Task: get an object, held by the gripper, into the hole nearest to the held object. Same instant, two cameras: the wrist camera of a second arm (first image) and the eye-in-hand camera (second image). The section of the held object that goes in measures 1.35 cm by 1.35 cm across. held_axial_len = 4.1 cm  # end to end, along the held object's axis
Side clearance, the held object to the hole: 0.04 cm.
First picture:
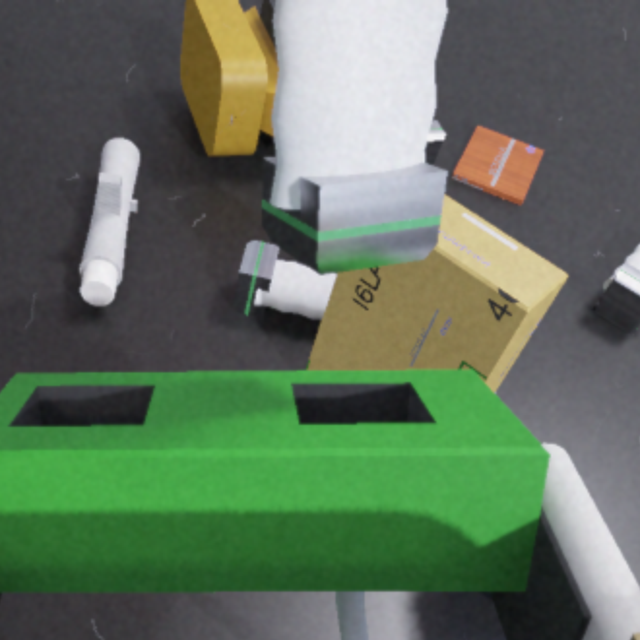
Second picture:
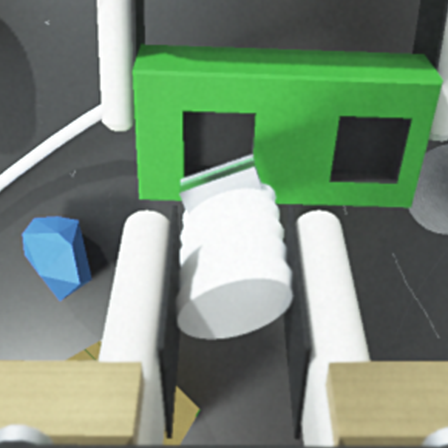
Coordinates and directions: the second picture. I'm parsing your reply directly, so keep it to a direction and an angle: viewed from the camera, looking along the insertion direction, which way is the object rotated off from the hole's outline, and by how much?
counterclockwise 21°
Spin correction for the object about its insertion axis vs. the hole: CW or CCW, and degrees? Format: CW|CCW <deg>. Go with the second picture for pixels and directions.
CW 21
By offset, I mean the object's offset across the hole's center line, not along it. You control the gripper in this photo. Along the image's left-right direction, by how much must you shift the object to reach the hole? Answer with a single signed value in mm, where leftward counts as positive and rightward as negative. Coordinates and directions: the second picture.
+2 mm
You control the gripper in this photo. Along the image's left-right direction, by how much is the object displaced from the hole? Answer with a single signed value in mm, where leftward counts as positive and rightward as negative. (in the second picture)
-2 mm
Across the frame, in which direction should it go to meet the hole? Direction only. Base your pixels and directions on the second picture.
left
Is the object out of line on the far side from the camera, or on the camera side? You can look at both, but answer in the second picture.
On the far side from the camera, 3 mm.
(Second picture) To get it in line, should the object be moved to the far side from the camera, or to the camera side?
To the camera side, 3 mm.
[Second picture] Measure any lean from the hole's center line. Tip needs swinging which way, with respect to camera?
Toward the camera.
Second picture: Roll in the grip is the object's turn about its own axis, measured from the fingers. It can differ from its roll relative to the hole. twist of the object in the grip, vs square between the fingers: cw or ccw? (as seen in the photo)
ccw
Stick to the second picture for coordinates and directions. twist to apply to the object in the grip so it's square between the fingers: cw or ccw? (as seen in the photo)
cw
